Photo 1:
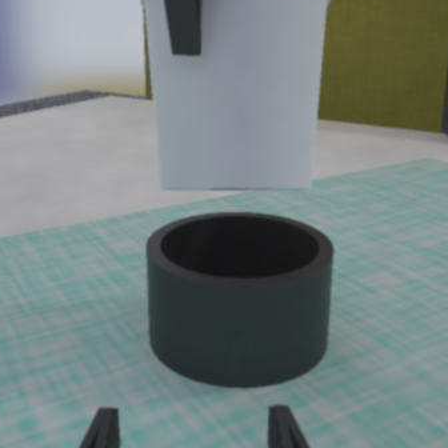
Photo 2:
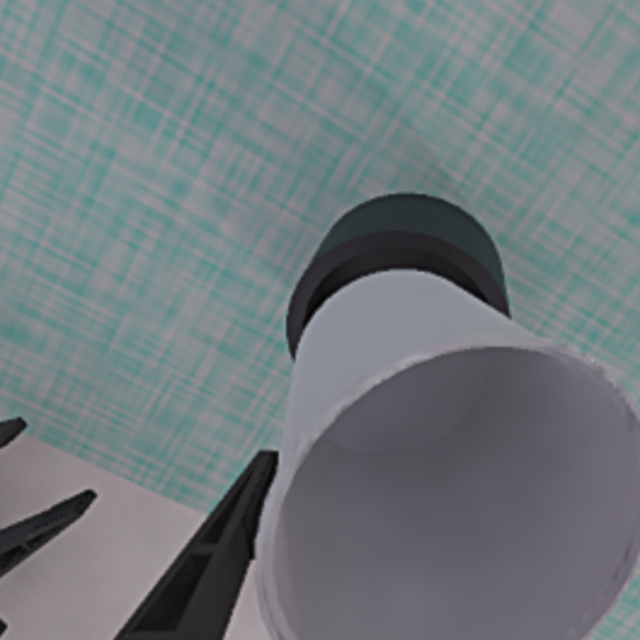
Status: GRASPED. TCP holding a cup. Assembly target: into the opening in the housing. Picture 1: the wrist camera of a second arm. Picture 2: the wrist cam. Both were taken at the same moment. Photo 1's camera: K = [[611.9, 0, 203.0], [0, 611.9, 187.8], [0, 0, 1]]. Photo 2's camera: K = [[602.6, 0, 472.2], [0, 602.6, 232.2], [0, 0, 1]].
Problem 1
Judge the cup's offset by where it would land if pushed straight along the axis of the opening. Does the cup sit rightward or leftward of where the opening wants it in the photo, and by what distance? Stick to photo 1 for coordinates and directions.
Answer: Leftward, 2 mm
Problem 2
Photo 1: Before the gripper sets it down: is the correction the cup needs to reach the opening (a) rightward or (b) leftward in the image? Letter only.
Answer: a
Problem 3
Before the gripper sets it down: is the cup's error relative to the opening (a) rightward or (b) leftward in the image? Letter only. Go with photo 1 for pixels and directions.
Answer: b
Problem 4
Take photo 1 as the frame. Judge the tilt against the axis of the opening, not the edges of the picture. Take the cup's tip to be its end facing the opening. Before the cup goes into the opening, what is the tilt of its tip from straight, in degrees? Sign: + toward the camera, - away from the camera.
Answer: +19°
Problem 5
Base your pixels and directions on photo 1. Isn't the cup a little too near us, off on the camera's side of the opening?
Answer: No
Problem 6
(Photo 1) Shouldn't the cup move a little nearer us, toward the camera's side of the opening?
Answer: Yes
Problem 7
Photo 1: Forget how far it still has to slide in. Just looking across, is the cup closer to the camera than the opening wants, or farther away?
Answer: farther away
